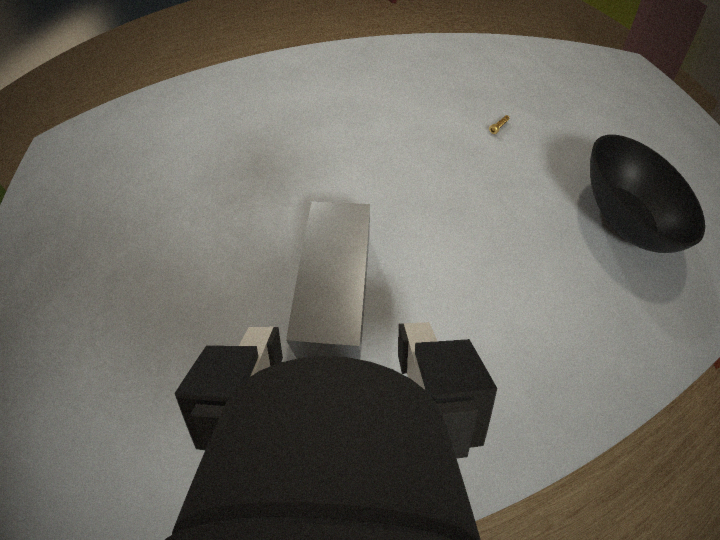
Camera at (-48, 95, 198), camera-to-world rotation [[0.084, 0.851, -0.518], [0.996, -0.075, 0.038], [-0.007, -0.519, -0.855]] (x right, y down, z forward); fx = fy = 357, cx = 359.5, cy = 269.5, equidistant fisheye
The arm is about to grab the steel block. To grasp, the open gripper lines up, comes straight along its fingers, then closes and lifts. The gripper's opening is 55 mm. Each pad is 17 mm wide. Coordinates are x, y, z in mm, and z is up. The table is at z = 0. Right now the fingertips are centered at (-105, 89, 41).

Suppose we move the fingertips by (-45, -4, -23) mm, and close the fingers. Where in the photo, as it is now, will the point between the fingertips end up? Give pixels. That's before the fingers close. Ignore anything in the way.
(330, 282)

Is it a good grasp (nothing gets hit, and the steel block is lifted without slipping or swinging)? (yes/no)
yes

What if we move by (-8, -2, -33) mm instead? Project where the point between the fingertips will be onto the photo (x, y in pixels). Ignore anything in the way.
(337, 349)

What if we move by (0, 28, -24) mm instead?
(395, 352)
